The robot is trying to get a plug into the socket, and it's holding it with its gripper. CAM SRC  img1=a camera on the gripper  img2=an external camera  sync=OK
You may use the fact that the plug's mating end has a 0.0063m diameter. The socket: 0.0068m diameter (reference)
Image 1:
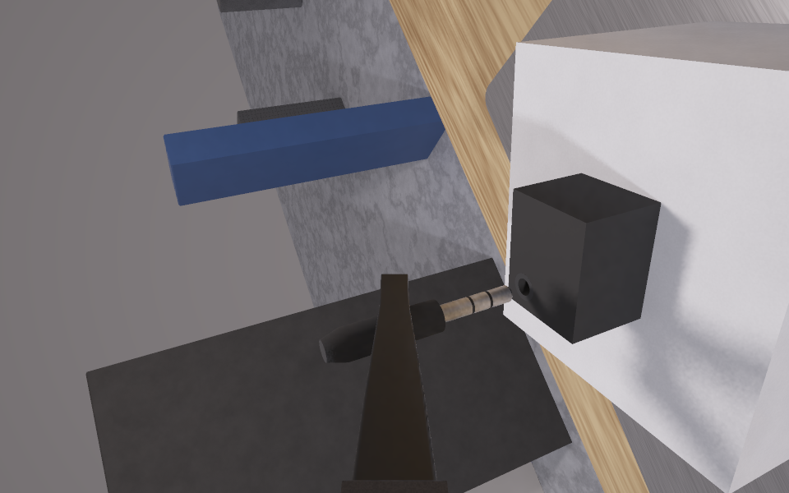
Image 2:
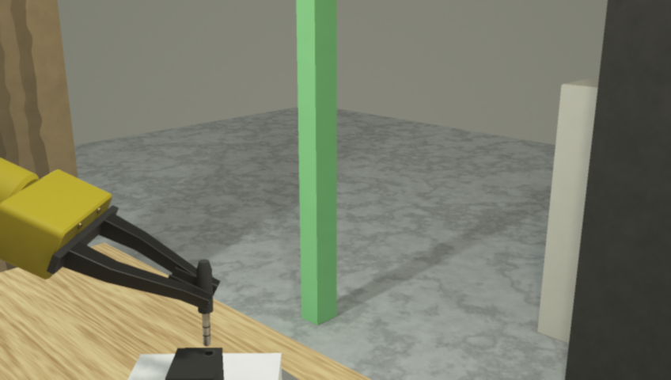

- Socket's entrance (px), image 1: (523, 287)
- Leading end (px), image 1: (509, 292)
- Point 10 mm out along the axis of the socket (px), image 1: (501, 293)
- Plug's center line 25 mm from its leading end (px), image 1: (449, 311)
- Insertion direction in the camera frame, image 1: [0.90, -0.23, 0.37]
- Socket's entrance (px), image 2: (209, 353)
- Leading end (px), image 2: (206, 344)
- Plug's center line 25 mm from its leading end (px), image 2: (205, 316)
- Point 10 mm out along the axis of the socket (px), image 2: (208, 342)
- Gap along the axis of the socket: 0.77 cm
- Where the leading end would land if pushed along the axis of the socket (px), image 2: (207, 353)
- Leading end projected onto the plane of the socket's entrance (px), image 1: (526, 287)
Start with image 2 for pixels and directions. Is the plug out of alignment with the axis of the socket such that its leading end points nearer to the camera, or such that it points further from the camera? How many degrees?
1° nearer
